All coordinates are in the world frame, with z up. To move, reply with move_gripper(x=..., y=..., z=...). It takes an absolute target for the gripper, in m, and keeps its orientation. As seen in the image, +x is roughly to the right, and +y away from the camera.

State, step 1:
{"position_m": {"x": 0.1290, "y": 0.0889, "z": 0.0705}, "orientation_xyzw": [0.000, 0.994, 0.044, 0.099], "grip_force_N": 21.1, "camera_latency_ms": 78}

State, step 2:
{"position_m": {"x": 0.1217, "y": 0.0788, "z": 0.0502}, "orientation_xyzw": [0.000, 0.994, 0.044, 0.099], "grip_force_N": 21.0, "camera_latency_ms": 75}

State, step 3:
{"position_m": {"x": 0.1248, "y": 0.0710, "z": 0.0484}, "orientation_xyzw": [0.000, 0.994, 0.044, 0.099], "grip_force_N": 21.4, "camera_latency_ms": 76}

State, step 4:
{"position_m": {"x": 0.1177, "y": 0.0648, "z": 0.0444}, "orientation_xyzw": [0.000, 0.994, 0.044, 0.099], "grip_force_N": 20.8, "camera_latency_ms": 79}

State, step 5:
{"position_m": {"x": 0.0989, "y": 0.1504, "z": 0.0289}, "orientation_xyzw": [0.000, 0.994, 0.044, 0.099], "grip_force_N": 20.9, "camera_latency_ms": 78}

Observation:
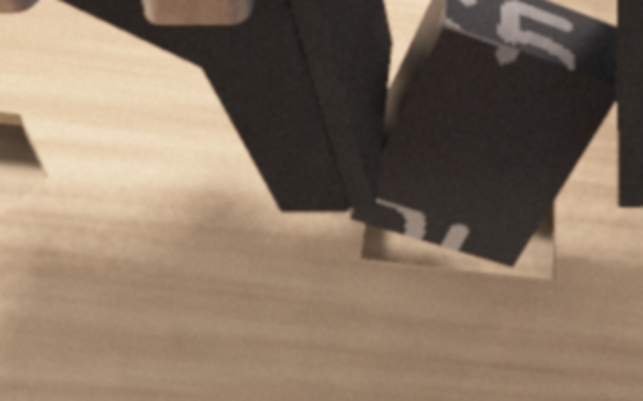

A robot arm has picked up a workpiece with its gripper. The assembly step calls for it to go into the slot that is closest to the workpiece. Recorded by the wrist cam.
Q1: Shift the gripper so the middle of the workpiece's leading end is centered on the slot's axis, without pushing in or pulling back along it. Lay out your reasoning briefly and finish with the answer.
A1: Now at {"x": 0.0989, "y": 0.1504, "z": 0.0289}
Move by {"x": 0.0031, "y": 0.0055, "z": 0.0000}
x: 0.0989 + 0.0031 = 0.1020
y: 0.1504 + 0.0055 = 0.1559
z: 0.0289 + 0.0000 = 0.0289
Final answer: move_gripper(x=0.1020, y=0.1559, z=0.0289)
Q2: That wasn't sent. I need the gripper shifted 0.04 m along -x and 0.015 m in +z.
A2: move_gripper(x=0.0589, y=0.1504, z=0.0439)
